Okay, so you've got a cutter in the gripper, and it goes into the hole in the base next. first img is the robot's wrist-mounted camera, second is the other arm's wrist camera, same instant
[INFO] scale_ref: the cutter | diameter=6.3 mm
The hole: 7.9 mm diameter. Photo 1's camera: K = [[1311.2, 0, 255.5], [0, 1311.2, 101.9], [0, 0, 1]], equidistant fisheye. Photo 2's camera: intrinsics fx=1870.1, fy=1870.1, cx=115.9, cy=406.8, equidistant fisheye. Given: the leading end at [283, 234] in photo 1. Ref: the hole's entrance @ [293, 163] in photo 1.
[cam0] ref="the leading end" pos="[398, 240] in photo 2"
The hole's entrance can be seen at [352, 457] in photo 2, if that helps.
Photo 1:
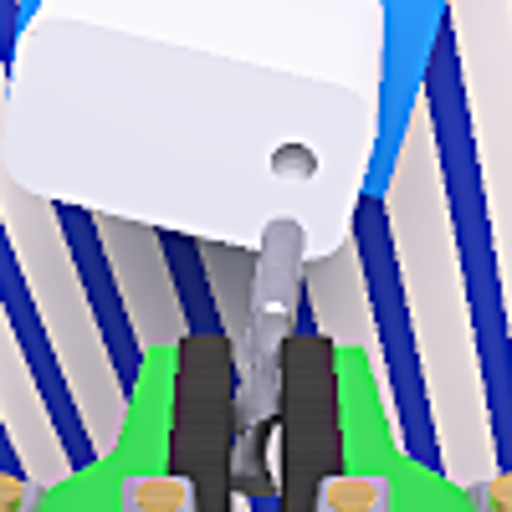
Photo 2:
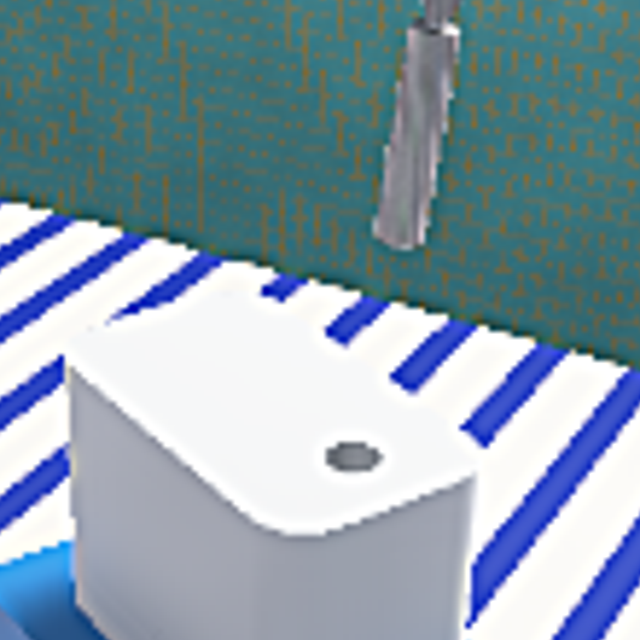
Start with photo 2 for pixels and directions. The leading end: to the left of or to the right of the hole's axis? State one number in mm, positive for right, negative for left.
4.5

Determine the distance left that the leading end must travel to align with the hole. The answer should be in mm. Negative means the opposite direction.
4.5

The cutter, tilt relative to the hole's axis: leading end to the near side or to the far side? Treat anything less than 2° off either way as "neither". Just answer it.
Near side

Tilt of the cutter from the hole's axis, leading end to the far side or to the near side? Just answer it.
Near side

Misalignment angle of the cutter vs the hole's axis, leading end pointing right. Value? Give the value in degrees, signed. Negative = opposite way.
-7

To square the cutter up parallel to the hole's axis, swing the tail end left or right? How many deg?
Left, 7°

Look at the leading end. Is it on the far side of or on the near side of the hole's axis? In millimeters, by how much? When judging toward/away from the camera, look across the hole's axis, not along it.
Far side, 3.4 mm
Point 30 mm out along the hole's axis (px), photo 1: [274, 263]
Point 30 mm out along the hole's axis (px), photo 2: [361, 251]
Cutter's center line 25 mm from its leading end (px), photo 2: [431, 49]
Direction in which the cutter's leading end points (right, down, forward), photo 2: [-0.11, 0.89, 0.45]
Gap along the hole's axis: 30.1 mm
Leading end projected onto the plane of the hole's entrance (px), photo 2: [387, 445]
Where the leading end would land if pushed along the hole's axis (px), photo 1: [301, 135]

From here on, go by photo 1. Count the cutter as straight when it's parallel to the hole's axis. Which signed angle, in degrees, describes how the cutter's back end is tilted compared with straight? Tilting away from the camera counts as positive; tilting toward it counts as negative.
-9°
